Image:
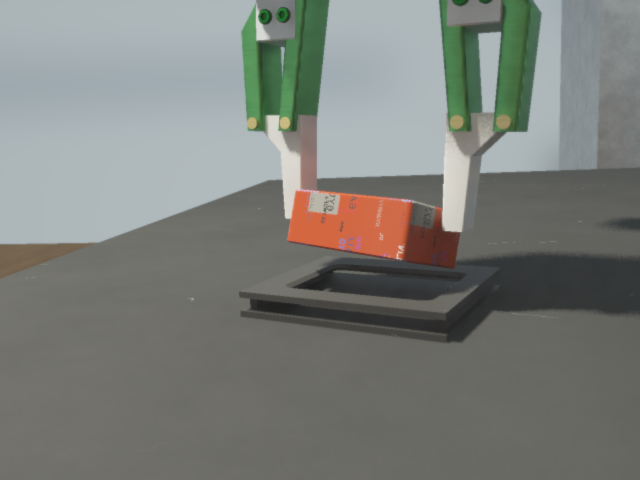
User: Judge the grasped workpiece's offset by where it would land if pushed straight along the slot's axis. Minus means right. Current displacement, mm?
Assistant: 2.4 mm
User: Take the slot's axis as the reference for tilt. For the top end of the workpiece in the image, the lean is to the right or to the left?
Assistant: right
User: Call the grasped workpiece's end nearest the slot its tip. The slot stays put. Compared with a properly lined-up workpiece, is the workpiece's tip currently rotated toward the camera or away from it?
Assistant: The tip is rotated 11° toward the camera.
